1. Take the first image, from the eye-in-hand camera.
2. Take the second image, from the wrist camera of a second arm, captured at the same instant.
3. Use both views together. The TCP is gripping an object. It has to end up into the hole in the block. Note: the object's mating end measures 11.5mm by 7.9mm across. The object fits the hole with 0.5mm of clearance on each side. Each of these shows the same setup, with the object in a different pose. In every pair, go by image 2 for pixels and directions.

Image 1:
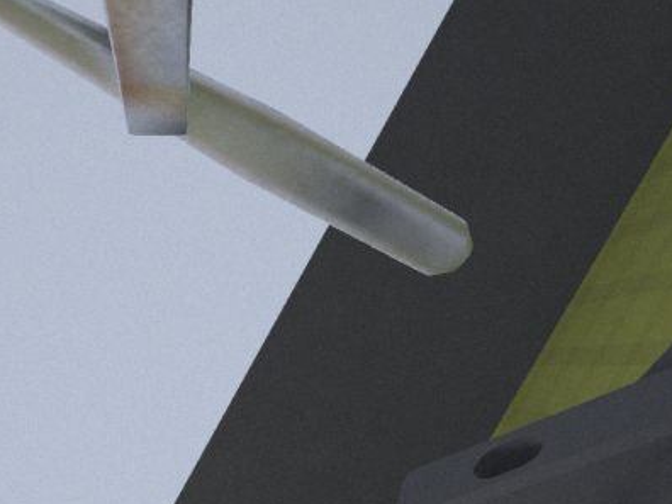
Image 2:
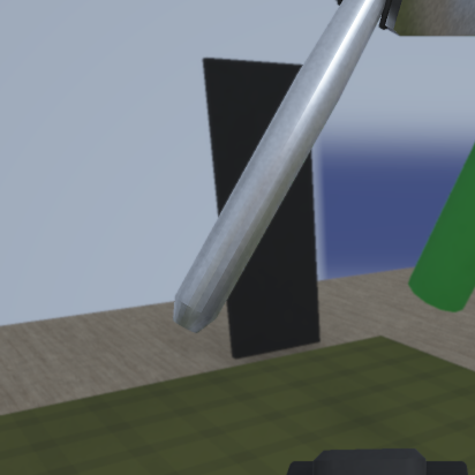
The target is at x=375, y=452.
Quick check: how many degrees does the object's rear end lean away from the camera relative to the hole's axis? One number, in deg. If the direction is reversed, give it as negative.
-17

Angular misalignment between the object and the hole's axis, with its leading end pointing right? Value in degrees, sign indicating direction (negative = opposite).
-29

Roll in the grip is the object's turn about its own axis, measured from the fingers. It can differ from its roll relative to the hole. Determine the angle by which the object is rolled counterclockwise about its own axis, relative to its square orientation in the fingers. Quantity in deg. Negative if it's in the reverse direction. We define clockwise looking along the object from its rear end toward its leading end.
24

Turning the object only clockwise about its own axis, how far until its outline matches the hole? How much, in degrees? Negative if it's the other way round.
16
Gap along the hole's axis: 23.6 mm

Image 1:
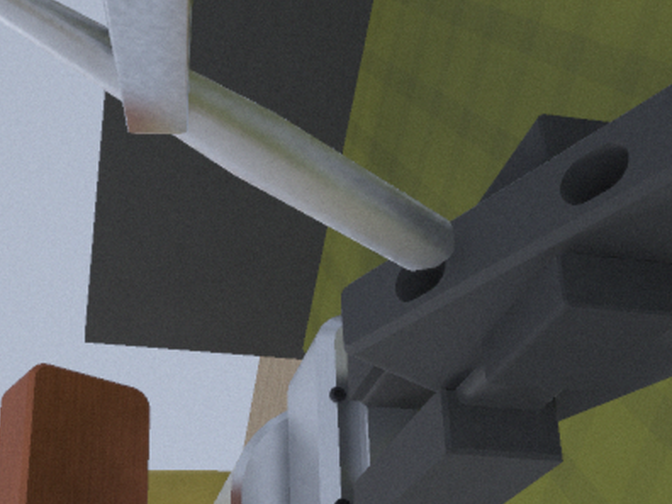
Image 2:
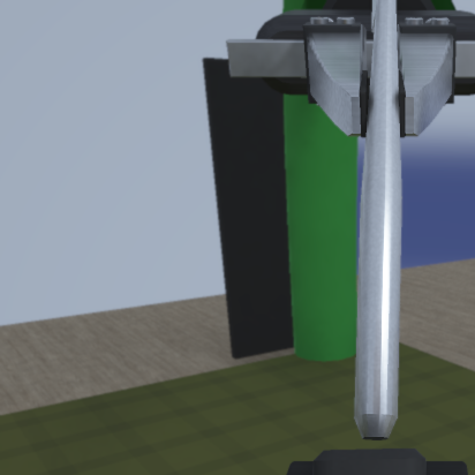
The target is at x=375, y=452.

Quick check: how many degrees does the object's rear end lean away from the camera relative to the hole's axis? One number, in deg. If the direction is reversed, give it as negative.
3

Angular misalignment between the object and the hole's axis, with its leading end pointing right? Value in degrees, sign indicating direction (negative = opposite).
-2

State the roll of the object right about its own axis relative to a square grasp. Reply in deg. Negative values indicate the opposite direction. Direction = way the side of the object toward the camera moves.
9

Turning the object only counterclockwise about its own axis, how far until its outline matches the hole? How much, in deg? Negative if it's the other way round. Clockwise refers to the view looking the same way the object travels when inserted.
-8
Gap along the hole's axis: 2.9 mm

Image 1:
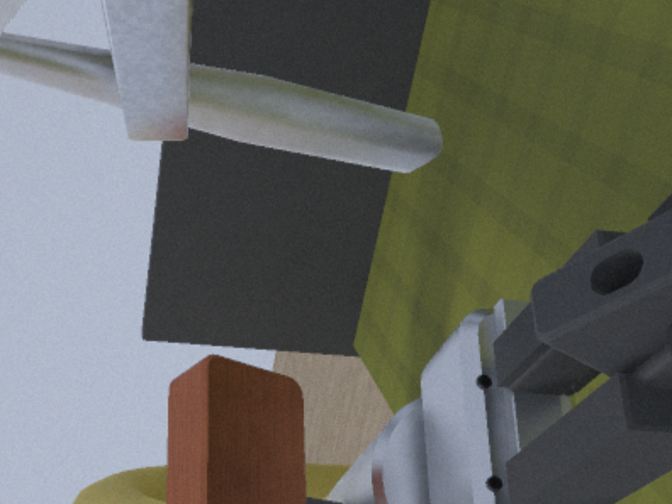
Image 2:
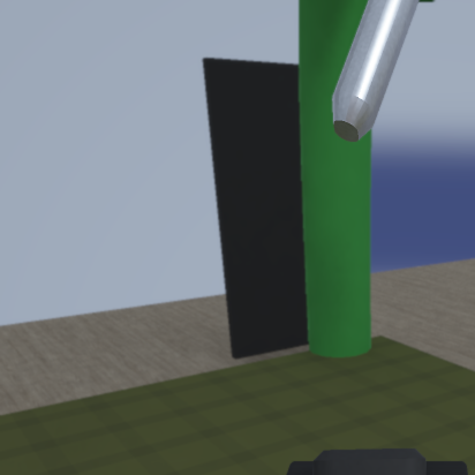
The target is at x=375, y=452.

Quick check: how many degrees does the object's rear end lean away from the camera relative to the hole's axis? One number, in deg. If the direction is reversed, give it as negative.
0

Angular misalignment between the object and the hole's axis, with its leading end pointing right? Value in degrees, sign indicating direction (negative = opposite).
-20

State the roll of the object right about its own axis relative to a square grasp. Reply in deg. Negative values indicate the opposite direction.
0

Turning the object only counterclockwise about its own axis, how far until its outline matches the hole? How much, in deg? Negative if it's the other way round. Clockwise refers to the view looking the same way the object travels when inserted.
0
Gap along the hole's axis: 59.1 mm

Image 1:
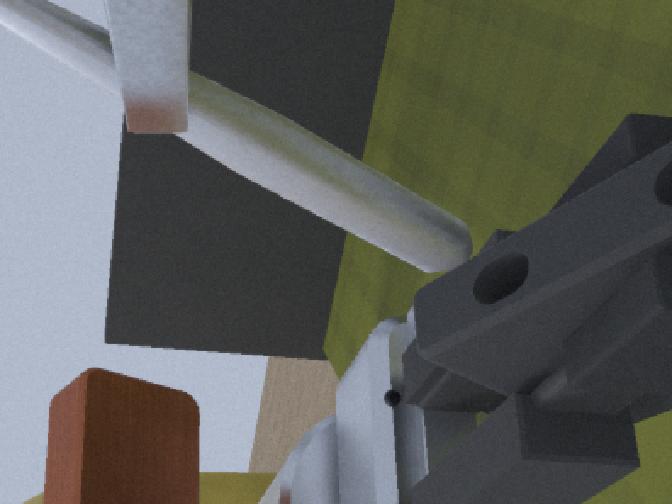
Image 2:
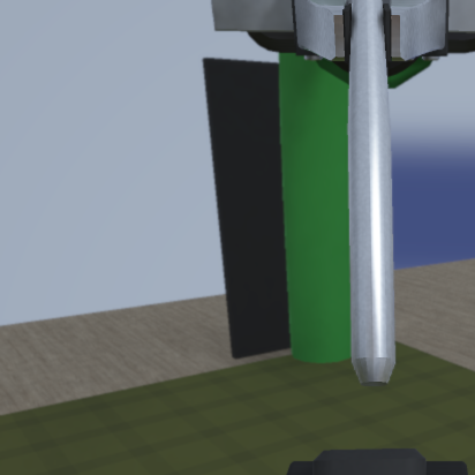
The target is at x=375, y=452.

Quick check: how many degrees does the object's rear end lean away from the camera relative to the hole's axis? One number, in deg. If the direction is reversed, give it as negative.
0

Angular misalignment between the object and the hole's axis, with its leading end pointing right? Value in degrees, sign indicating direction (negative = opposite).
0

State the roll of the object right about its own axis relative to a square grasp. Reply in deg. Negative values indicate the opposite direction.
0

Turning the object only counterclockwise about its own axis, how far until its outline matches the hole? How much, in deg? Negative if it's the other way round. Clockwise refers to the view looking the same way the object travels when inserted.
0
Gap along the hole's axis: 12.4 mm
